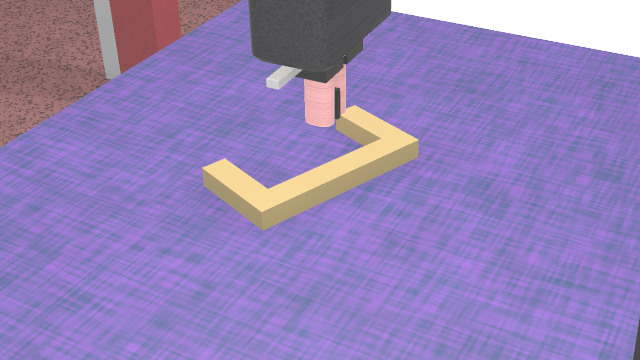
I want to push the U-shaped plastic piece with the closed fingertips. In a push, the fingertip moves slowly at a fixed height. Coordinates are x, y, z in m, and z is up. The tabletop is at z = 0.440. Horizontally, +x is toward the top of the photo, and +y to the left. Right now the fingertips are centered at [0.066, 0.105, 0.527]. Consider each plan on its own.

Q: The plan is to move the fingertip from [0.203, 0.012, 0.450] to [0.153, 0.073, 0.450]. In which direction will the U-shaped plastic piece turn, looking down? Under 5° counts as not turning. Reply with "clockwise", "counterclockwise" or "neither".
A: neither

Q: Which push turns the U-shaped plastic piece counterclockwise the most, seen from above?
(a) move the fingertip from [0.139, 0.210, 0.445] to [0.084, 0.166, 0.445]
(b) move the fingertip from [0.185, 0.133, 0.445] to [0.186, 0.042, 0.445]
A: (a)

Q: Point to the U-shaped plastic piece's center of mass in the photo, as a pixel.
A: [322, 168]

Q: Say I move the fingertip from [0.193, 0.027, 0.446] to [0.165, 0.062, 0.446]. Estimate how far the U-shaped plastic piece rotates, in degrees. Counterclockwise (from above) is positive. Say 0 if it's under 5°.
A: 0

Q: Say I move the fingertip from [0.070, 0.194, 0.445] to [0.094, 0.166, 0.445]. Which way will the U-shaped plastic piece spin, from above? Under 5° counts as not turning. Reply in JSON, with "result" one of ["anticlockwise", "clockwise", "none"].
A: {"result": "none"}

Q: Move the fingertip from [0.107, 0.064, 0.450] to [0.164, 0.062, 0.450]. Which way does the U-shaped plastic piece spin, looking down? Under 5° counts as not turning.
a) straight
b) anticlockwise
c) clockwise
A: b

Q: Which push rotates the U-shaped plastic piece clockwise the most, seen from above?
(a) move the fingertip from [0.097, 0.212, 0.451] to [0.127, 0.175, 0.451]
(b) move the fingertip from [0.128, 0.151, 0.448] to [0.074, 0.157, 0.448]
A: (a)

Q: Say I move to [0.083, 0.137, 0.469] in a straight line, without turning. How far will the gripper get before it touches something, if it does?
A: All the way

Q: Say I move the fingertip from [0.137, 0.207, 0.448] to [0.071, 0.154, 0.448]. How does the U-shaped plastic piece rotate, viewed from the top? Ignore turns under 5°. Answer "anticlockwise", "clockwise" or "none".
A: anticlockwise

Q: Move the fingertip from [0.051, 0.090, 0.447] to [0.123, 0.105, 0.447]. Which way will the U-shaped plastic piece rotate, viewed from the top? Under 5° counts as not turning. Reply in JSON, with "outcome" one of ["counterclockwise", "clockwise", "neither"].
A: {"outcome": "neither"}

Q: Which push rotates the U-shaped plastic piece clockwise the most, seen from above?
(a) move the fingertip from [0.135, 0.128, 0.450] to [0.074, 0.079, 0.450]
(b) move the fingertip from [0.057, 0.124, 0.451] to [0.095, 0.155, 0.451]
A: (b)
